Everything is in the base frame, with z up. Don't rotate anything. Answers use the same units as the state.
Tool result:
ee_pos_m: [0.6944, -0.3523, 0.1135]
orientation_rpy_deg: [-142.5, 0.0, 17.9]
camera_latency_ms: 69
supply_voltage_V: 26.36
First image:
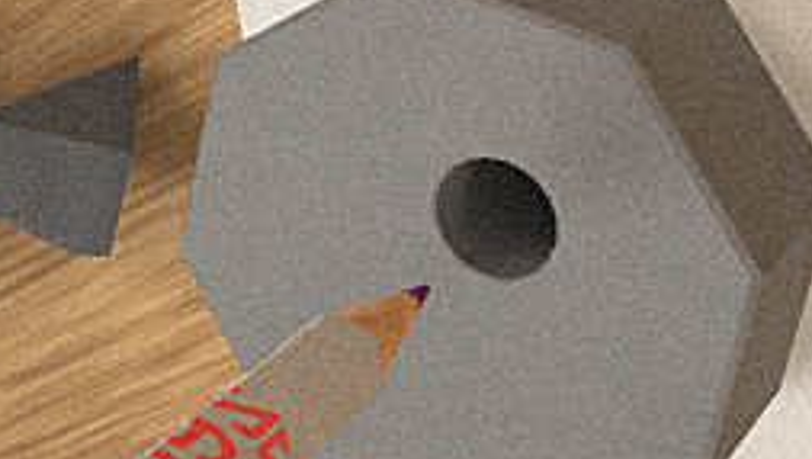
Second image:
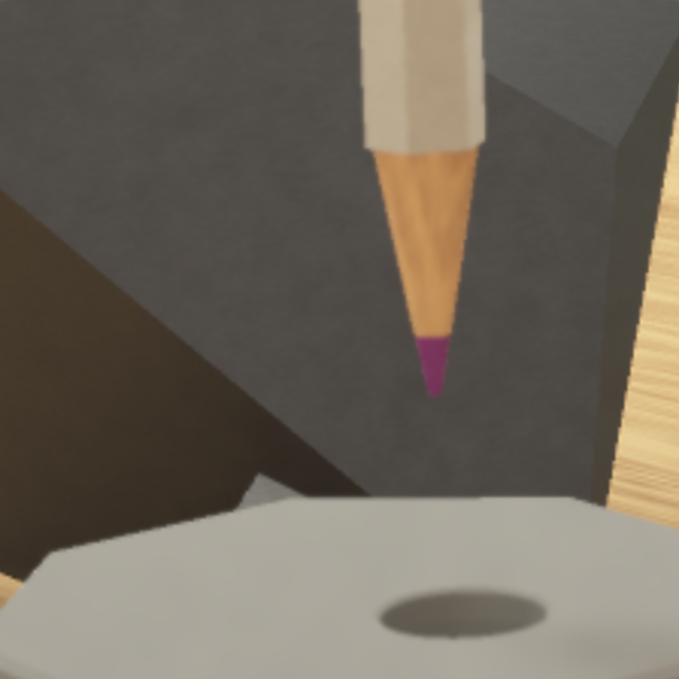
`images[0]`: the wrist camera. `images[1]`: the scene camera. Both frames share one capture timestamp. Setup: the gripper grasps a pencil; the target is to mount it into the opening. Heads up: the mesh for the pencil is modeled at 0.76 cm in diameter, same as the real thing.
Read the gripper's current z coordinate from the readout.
0.1135
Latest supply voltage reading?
26.36 V
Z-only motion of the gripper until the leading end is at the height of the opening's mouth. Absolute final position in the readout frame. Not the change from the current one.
[0.6944, -0.3523, 0.0992]
